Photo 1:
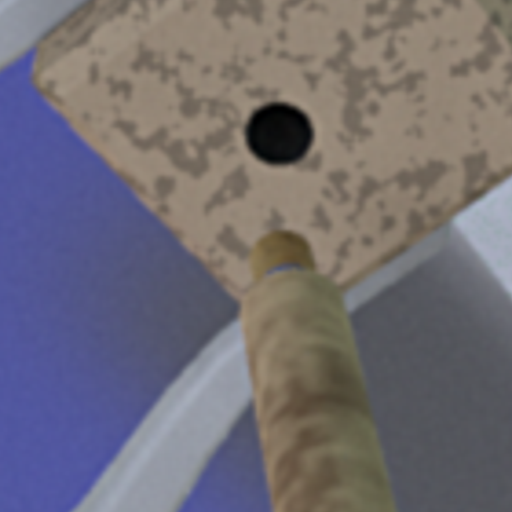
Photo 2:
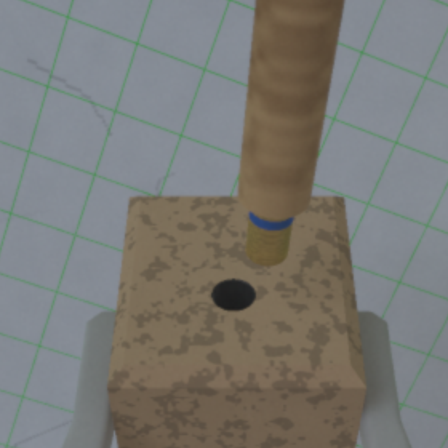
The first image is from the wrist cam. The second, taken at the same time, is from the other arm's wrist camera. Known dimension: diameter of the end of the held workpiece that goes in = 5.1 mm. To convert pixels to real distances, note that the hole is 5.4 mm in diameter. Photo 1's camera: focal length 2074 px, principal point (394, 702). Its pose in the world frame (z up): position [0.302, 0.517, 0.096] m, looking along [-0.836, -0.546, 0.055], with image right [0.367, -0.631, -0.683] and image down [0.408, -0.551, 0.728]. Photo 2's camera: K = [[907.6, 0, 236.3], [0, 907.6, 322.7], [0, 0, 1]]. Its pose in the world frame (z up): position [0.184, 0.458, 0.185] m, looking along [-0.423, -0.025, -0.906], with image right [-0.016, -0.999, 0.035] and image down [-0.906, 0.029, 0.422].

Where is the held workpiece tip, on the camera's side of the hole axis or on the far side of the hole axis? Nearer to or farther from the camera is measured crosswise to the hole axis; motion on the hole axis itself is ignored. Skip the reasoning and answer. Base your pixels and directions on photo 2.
Camera's side

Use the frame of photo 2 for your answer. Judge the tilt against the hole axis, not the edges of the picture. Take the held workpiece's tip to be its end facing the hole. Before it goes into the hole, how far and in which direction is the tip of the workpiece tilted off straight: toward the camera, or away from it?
4° toward the camera

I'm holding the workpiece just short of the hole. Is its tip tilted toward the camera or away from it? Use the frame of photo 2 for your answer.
Toward the camera.

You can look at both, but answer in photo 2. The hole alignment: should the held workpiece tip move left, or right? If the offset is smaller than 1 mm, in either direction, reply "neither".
Left

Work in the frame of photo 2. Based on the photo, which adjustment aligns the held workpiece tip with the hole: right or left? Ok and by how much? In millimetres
Left, 3.9 mm

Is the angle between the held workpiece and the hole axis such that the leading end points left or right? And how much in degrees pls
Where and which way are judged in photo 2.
Left, 4°
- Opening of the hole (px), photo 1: (279, 134)
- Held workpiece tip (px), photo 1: (280, 256)
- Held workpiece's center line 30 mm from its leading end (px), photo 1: (328, 485)
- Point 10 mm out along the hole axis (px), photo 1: (281, 194)
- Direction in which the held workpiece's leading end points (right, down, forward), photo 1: [-0.15, -0.68, 0.72]
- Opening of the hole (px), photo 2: (233, 294)
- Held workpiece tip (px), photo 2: (266, 252)
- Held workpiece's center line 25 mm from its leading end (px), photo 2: (292, 60)
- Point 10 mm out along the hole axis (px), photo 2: (233, 238)
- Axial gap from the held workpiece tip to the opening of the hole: 10.8 mm
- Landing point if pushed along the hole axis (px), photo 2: (264, 313)
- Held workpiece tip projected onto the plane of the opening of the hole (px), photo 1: (278, 190)

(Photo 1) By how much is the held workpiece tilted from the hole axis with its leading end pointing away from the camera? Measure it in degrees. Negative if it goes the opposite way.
-1
